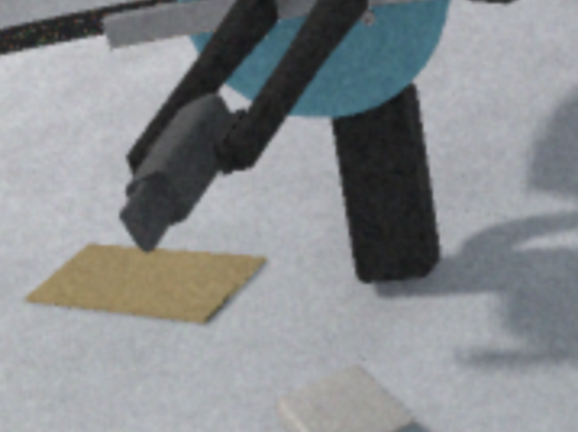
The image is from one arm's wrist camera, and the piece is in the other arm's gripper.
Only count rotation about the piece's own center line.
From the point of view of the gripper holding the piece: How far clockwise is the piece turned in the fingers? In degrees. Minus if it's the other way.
17

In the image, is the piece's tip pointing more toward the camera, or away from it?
Toward

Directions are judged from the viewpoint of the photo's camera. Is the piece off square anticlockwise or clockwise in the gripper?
Anticlockwise

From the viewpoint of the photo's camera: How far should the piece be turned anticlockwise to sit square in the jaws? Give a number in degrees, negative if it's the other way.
-17

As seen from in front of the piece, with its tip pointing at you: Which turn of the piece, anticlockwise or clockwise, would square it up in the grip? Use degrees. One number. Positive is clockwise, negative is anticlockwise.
17
